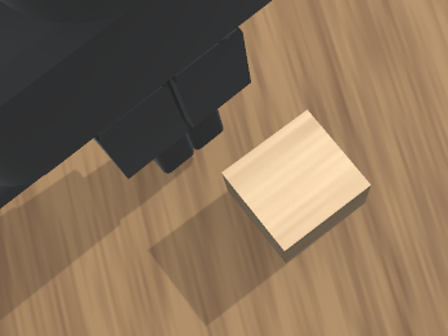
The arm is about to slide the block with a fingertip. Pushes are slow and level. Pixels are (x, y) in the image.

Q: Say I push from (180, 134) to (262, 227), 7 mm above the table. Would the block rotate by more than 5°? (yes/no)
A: yes
